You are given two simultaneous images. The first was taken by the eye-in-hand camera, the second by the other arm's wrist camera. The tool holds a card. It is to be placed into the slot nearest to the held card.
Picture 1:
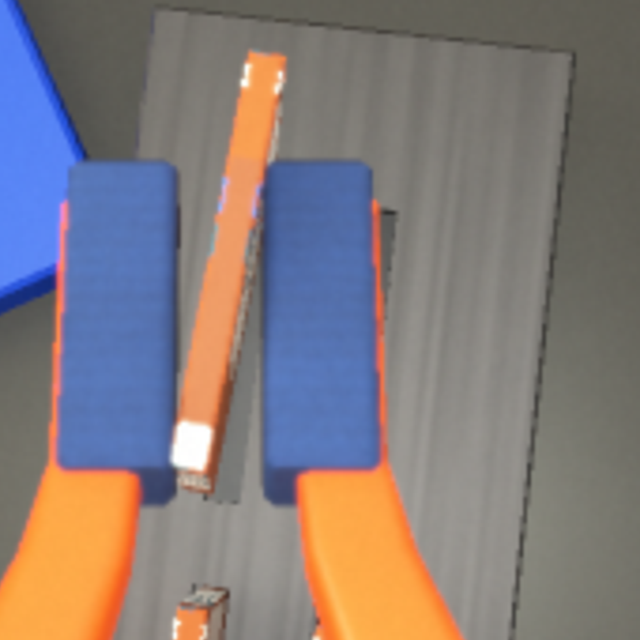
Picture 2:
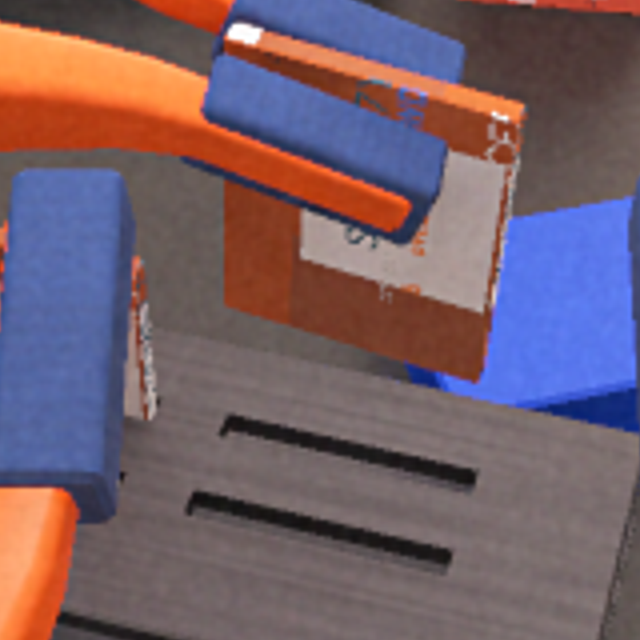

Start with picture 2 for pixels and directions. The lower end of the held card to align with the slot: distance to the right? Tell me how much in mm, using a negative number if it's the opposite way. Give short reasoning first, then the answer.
Bottom at (353, 337), slot at (347, 453)
Gap along the axis ≈ 16.0 mm
Pushed straight in, it lands at (350, 454)
Its miss has a component of 2.9 px to the right
Scale that way ≈ 10.58 px/mm
Offset = 2.9 / 10.58 = 0.3 mm
Final answer: -0.3

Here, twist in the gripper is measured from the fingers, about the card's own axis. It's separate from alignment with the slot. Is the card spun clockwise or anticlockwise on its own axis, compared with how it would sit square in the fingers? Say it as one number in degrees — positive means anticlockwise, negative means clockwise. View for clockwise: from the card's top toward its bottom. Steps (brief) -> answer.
Across its bottom, its midline runs from (227, 299) to (481, 377)
Square in the fingers, that would run from (220, 317) to (486, 358)
So it's rolled about 11° clockwise
Final answer: -11

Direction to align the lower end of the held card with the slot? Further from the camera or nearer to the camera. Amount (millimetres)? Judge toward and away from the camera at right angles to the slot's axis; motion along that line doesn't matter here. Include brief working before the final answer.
Bottom at (353, 337), slot at (347, 453)
Gap along the axis ≈ 16.0 mm
Pushed straight in, it lands at (350, 454)
Its miss has a component of 0.7 px nearer to the camera
Scale that way ≈ 8.14 px/mm
Offset = 0.7 / 8.14 = 0.1 mm
Final answer: 0.1 mm further

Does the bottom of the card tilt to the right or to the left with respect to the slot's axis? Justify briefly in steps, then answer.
Bottom at (353, 337)
30 mm back along its center line: (372, 89)
If it were straight, that would be at (358, 74)
The difference has a component of 14.8 px to the right
At about 12.85 px/mm, that's 14.8 / 12.85 = 1.2 mm
Its top leans asin(1.2 / 30) = 2° that way, so its bottom points to the left
Final answer: Left

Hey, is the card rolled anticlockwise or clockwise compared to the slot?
Clockwise

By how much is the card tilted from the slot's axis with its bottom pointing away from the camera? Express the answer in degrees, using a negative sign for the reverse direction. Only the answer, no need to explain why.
+3

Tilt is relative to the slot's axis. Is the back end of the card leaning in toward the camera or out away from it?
toward
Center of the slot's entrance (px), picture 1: (240, 347)
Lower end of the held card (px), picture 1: (230, 328)
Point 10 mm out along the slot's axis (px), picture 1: (234, 338)
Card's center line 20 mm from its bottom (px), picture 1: (229, 288)
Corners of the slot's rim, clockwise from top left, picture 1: (240, 192), (278, 196), (240, 504), (202, 499)
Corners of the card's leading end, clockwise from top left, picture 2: (232, 290), (484, 369), (477, 386), (223, 307)
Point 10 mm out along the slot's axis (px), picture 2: (349, 382)
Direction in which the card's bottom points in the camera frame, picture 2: [-0.07, 0.66, 0.74]
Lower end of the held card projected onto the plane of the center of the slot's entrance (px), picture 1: (241, 343)

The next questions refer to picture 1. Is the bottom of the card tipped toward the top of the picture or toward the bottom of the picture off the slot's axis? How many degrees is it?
3° down

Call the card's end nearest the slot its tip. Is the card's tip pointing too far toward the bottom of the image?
Yes
